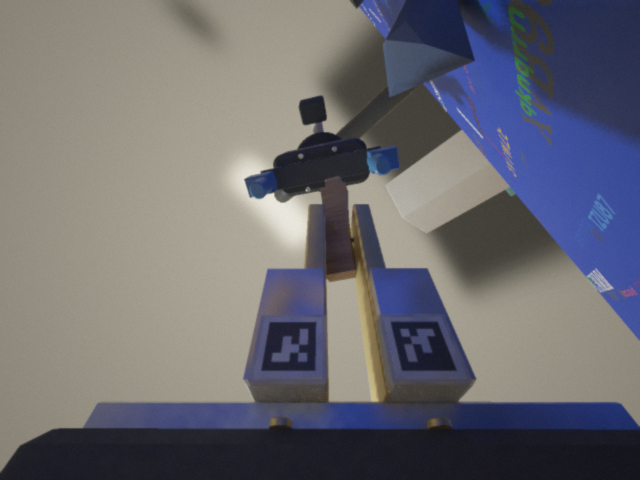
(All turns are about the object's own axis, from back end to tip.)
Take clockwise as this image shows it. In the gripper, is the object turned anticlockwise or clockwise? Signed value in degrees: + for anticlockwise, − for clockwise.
19
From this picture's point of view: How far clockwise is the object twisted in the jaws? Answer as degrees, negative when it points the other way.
-19
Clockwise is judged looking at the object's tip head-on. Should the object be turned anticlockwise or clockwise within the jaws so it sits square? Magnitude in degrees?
Anticlockwise, 19 degrees
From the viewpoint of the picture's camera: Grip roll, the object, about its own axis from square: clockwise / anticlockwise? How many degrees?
Anticlockwise, 19 degrees
